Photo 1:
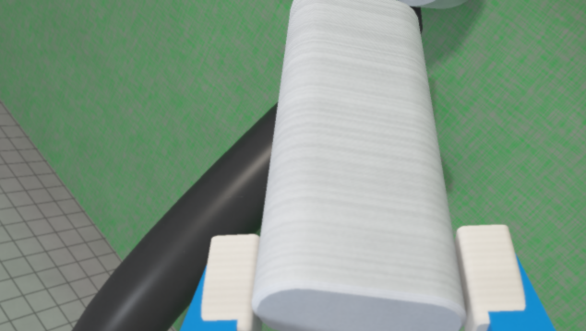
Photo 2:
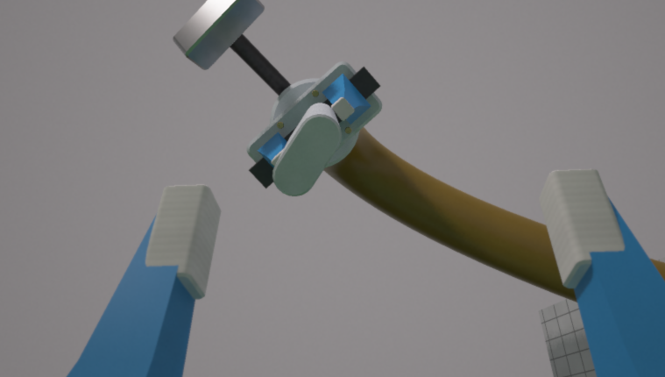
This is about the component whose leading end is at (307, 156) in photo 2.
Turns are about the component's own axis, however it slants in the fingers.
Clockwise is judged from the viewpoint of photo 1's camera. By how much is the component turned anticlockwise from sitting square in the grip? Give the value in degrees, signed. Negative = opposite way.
-15
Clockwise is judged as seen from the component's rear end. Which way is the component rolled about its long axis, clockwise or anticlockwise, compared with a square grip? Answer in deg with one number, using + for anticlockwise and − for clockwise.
-15
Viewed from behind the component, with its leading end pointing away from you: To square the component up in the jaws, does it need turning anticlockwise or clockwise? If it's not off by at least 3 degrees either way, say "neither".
Anticlockwise
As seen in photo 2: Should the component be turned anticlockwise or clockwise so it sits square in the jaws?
Clockwise
